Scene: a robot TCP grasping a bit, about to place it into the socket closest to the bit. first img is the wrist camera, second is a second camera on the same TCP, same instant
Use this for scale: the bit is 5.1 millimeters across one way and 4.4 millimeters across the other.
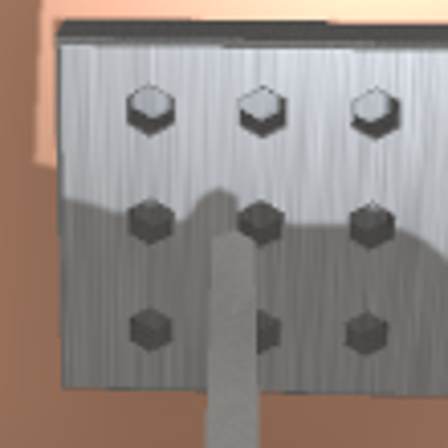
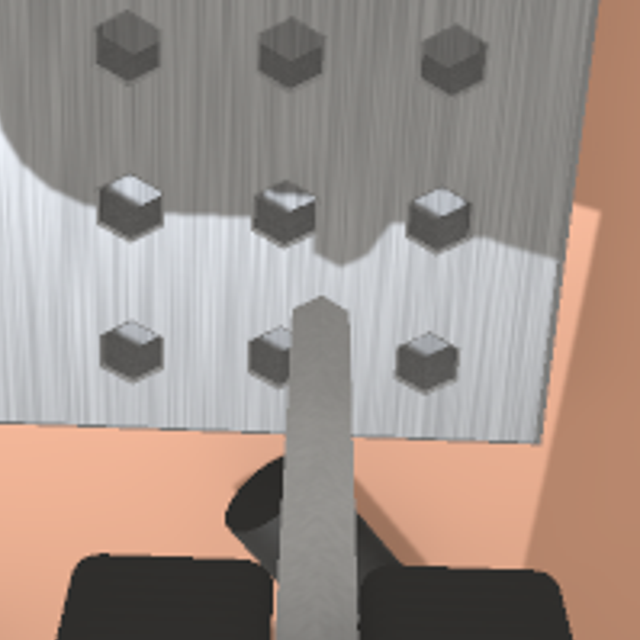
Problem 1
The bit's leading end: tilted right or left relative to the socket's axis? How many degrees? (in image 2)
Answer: 0 degrees

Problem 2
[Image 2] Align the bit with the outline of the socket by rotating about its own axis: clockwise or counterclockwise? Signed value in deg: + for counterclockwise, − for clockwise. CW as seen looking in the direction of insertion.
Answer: 0

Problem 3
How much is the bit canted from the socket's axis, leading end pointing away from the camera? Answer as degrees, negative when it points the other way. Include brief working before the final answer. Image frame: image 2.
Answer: If it were straight, the bit would be seen about 29° from end-on
It's seen about 20° from end-on
Its back end leans 29 - 20 = 9° closer to the camera, so its leading end points farther from the camera
Answer: 9

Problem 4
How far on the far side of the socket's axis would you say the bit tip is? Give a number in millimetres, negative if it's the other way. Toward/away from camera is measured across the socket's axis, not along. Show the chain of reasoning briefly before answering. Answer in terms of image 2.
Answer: Image 2: leading end at (320, 324), socket at (285, 214)
Image 1: leading end at (233, 248), socket at (260, 225)
Let g be the gap along the axis, d the offset away from image 2's camera, and s the offset to the right in image 2
s ≈ 3.0 mm
In image 2 it looks 8.3 mm out along the axis: 0.44 g + 0.9 d - 0.02 s = 8.3
In image 1 it looks 2.3 mm out along the axis: 0.38 g - 0.93 d - 0.02 s = 2.3
Solving: g = 13.2 mm, d = 2.8 mm
Answer: 2.8
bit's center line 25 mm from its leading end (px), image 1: (232, 403)
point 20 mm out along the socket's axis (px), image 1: (262, 300)
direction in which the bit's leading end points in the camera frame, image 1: [0.02, -0.40, 0.92]
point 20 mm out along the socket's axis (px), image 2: (280, 334)
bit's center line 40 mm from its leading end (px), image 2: (317, 552)
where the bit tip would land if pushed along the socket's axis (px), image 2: (320, 246)
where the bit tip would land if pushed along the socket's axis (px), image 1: (234, 202)

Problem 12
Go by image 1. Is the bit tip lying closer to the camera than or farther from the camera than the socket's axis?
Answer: closer

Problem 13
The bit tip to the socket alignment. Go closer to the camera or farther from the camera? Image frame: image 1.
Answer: farther
